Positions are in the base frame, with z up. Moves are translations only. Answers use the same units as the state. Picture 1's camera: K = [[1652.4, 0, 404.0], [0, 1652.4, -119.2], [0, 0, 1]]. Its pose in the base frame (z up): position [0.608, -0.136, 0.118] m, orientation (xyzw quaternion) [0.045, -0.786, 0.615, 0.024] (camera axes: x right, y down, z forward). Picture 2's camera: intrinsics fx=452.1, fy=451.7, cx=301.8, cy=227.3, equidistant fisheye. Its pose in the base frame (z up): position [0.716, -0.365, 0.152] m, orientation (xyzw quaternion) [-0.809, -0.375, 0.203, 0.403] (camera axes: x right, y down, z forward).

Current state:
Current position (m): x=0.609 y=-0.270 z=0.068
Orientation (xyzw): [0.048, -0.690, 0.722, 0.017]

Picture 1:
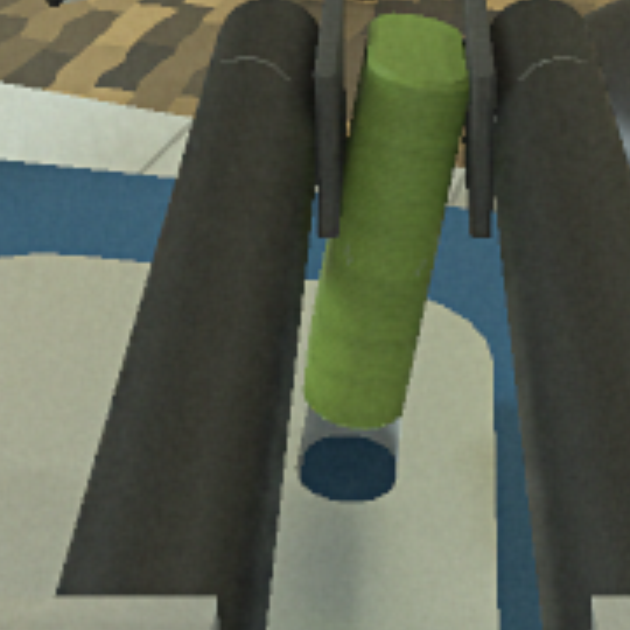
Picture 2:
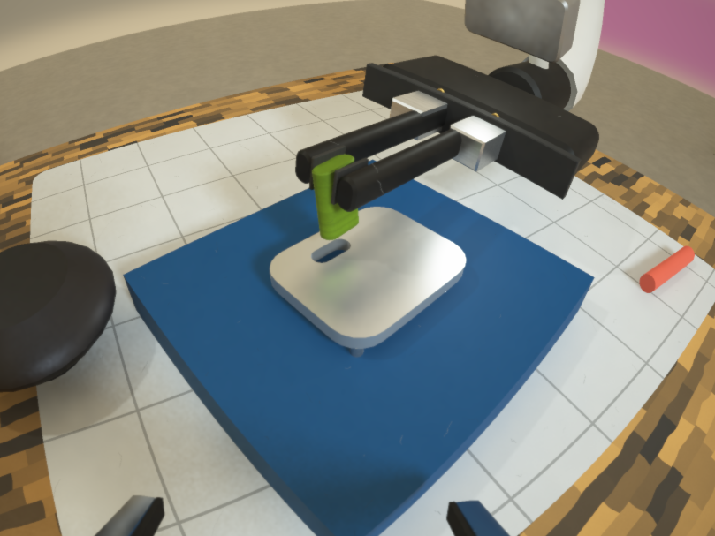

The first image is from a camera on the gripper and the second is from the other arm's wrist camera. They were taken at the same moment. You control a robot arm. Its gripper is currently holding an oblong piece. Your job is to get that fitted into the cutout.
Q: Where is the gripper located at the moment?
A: x=0.609 y=-0.270 z=0.068

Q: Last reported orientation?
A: [0.048, -0.690, 0.722, 0.017]

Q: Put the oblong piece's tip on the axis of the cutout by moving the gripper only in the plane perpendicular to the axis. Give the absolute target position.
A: x=0.609 y=-0.275 z=0.068
